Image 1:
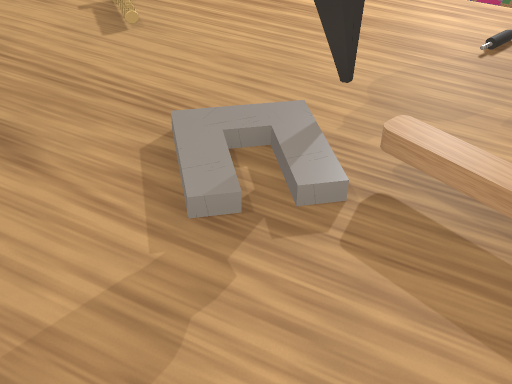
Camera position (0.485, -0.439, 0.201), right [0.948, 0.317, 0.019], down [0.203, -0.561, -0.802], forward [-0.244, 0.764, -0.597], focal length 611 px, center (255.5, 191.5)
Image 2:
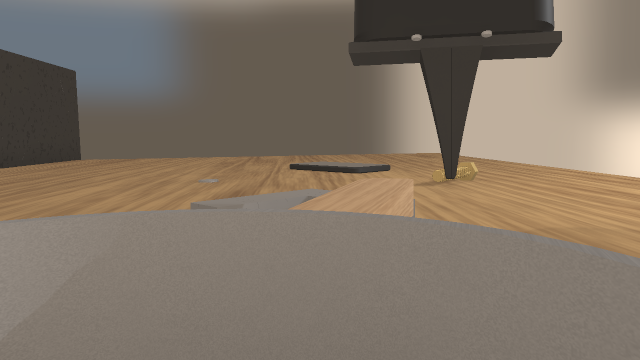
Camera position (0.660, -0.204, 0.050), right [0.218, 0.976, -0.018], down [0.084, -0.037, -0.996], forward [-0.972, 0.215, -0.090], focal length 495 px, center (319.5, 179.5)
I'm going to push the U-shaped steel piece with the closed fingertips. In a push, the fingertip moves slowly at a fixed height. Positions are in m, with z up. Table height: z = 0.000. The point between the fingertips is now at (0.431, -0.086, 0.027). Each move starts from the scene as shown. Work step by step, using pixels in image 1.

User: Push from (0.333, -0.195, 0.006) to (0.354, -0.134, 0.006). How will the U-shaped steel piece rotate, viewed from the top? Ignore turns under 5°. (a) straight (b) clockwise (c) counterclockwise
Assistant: Center of mass: (251, 148)
Path: (129, 170) to (206, 125)
Looking along the push, its line passes 0.039 m left of the center of mass.
Pushing on the left turns it clockwise.
Answer: b

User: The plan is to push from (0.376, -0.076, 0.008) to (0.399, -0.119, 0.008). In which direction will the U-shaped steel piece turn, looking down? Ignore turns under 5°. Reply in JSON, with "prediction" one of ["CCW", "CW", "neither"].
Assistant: Center of mass: (251, 148)
Path: (268, 87) to (281, 123)
Looking along the push, its line passes 0.023 m left of the center of mass.
Pushing on the left turns it clockwise.
Answer: {"prediction": "CW"}

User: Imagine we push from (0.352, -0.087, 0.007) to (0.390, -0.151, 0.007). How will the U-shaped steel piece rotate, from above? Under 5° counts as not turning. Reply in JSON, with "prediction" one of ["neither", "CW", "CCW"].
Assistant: Center of mass: (251, 148)
Path: (229, 90) to (251, 148)
The line of the push goes through the center of mass.
That leaves almost no lever to turn it.
Answer: {"prediction": "neither"}

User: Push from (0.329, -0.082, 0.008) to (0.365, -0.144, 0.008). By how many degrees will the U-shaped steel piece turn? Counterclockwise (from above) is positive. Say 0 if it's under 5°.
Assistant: Center of mass: (251, 148)
Path: (200, 80) to (216, 133)
Looking along the push, its line passes 0.018 m right of the center of mass.
Pushing on the right turns it counterclockwise.
Answer: 12

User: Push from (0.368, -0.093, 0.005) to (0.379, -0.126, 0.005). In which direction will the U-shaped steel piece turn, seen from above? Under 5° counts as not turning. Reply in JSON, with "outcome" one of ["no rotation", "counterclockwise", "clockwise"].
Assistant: Center of mass: (251, 148)
Path: (249, 100) to (249, 127)
Looking along the push, its line passes 0.001 m right of the center of mass.
That leaves almost no lever to turn it.
Answer: {"outcome": "no rotation"}
